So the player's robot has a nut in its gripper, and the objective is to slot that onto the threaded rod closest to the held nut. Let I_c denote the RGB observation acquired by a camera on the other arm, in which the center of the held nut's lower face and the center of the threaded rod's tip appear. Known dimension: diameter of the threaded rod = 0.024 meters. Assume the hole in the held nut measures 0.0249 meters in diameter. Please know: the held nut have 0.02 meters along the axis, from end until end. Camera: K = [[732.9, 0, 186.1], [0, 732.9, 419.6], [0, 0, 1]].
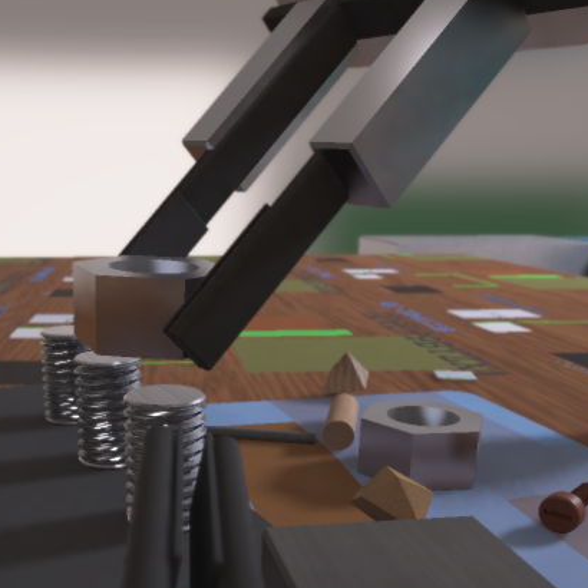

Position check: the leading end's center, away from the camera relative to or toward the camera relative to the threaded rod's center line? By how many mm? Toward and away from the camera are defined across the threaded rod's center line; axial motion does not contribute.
Away, 1.7 mm
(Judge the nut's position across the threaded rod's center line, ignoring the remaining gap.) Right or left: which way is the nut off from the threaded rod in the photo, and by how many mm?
Left, 3.4 mm
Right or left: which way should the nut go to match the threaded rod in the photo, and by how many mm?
Right, 3.4 mm
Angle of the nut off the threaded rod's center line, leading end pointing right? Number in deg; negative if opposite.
-2
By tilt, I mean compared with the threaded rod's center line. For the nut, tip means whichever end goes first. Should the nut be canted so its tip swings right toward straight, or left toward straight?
Right
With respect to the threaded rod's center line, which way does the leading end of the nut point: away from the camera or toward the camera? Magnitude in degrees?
Away, 3°
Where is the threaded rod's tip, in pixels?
(164, 394)
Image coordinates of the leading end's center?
(151, 340)
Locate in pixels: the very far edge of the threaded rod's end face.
(164, 384)
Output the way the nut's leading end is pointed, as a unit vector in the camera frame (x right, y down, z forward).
[-0.03, 0.94, 0.34]
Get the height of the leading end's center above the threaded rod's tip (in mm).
15.1 mm
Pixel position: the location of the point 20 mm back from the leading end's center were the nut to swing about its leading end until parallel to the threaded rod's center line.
(150, 267)
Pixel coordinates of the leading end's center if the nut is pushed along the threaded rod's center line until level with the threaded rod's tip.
(152, 392)
